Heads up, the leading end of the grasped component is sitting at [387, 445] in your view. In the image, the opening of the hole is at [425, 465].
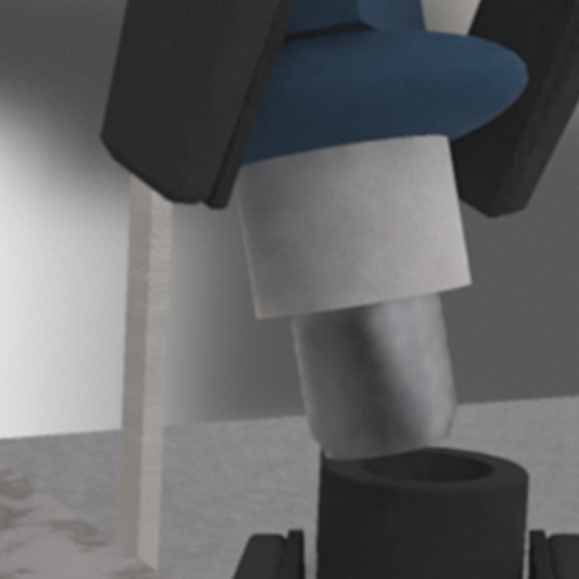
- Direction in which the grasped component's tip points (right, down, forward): [0.16, 0.99, 0.01]
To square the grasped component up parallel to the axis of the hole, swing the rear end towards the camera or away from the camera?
Towards
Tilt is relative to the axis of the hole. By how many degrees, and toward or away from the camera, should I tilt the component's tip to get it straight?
3 degrees, away from the camera.
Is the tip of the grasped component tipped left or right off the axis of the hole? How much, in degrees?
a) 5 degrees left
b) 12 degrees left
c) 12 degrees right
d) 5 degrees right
c
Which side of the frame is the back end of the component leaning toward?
Left
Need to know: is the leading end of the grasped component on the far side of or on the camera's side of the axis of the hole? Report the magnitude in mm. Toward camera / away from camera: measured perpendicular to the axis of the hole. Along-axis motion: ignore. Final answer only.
Camera's side, 16.2 mm
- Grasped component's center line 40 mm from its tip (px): [330, 96]
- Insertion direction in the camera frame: [-0.06, 1.00, 0.05]
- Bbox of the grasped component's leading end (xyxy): [327, 432, 448, 459]
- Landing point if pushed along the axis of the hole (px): [385, 493]
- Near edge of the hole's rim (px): [425, 481]
